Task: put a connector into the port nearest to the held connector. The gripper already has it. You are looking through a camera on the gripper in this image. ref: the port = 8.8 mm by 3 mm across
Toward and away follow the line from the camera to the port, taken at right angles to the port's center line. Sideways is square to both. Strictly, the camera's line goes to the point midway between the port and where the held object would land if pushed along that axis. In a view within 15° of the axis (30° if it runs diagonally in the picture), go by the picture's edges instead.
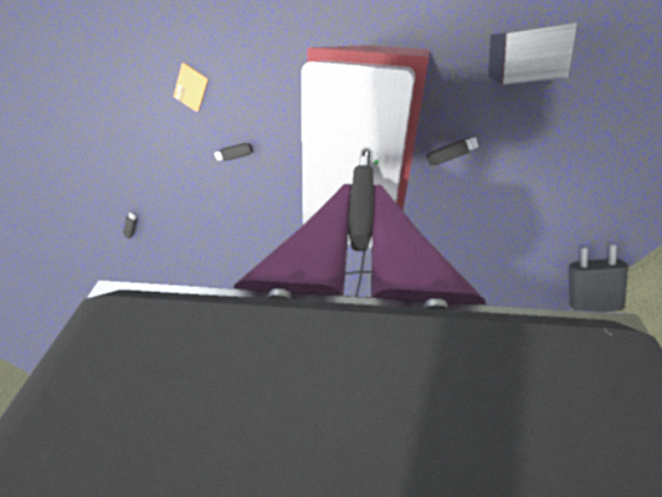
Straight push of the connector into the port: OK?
No. Swing the connector's back end 15.6° left and 13.1° towards the camera, pivoting on its leading end. Move the connector 0.0014 m towards the camera. Then guide it straight in.
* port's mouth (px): (365, 160)
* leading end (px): (363, 164)
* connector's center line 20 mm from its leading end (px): (361, 201)
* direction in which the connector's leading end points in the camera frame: [0.07, -0.72, 0.69]
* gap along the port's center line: 0.0014 m
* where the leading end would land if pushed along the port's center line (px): (364, 163)
